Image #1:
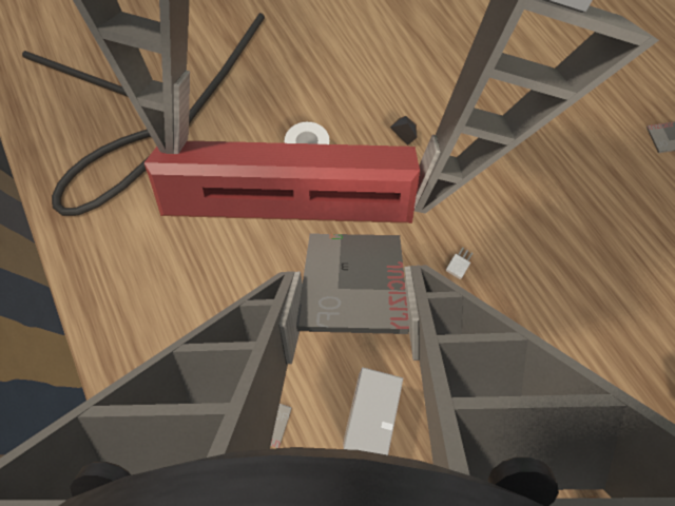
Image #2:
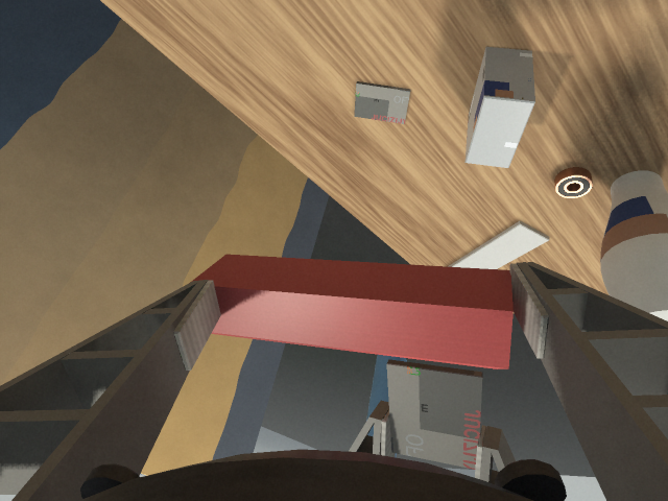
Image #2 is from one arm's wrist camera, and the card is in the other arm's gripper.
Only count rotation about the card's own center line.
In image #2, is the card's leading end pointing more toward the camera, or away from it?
Toward

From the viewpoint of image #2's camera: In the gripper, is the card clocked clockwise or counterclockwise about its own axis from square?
Counterclockwise

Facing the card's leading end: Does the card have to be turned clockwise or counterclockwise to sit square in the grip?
Clockwise

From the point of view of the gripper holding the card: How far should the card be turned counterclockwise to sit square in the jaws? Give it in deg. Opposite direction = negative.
5
